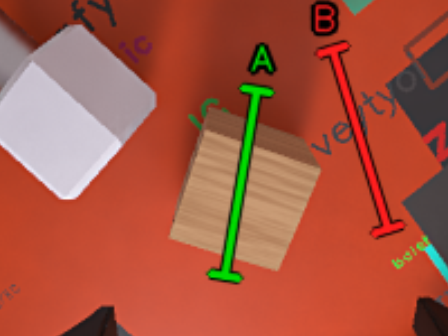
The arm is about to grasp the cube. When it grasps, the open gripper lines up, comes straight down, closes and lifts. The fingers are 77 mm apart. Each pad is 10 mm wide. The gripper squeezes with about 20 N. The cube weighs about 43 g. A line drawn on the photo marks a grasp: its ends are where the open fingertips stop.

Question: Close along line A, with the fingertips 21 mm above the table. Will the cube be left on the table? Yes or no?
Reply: No
